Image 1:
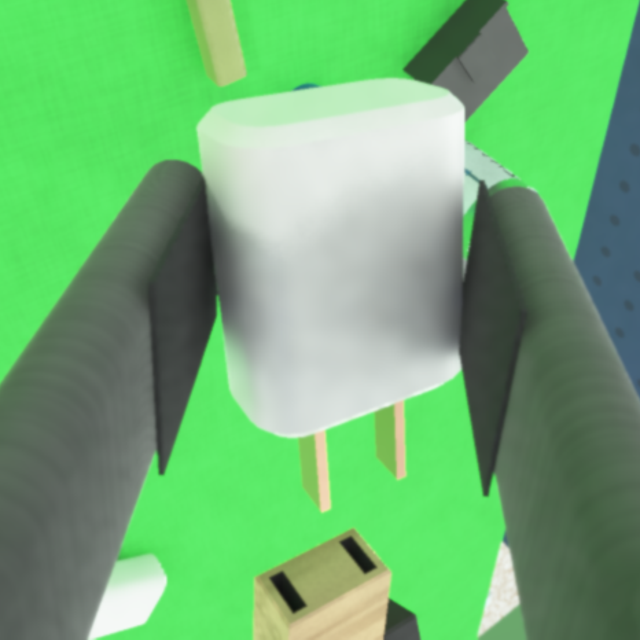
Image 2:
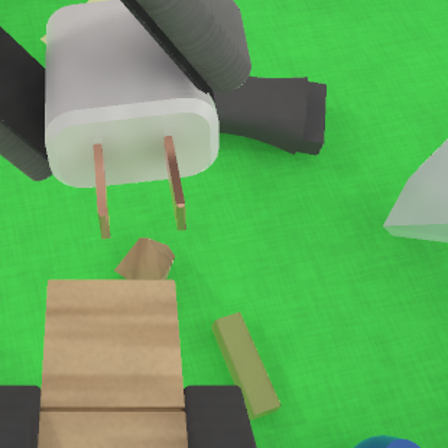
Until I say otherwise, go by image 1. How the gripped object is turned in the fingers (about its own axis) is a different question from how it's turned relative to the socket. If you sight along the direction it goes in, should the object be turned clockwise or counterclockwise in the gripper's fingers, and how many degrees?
Clockwise, 30 degrees
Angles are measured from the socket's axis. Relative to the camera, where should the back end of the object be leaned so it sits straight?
Toward the camera
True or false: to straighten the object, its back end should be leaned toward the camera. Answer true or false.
true
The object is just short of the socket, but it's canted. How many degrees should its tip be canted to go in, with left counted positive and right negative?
+7°
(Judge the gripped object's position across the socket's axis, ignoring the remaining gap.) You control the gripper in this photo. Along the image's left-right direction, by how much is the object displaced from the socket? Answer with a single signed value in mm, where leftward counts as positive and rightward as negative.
-3.5 mm
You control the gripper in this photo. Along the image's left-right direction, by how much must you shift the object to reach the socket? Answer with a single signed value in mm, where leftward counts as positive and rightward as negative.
+3.5 mm
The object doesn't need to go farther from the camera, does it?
No, it doesn't.
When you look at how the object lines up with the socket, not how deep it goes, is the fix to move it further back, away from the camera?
No
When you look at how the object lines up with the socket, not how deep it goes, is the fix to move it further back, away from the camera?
No
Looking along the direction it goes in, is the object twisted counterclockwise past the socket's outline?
No.
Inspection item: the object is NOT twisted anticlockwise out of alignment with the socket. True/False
True
